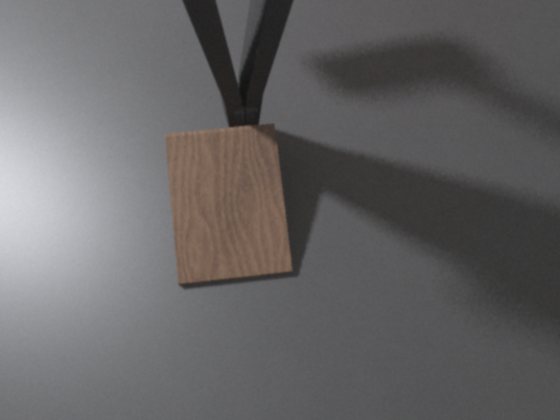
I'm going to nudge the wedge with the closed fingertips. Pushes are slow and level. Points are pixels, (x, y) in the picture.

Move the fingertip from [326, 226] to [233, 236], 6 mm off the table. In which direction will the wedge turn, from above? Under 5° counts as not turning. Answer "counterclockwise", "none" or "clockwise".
clockwise
